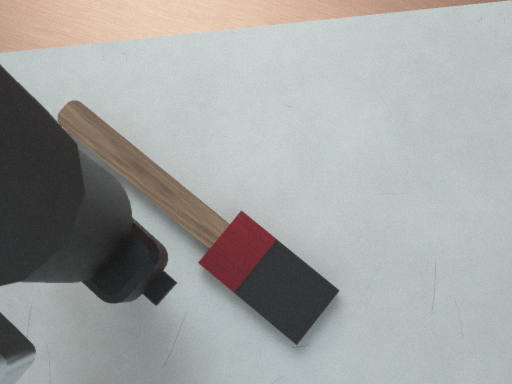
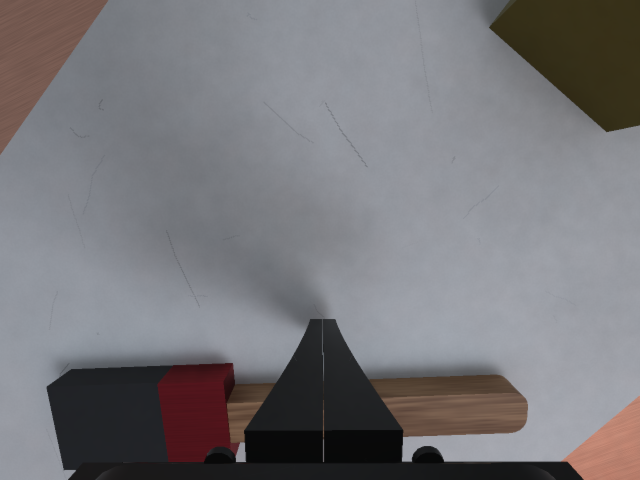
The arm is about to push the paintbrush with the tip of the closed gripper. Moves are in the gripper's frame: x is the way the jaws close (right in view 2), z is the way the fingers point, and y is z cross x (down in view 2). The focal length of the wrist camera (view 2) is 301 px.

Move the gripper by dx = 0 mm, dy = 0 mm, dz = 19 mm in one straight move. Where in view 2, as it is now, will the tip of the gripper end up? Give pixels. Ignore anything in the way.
(322, 310)

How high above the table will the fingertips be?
-14 mm

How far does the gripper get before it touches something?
About 6 mm

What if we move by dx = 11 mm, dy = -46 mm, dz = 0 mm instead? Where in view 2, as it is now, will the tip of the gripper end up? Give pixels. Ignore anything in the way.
(351, 215)

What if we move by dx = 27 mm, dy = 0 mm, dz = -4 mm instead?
(391, 333)

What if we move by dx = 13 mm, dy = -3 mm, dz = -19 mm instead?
(360, 345)

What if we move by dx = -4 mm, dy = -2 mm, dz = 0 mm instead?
(312, 324)

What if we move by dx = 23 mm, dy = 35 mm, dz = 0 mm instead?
(378, 406)
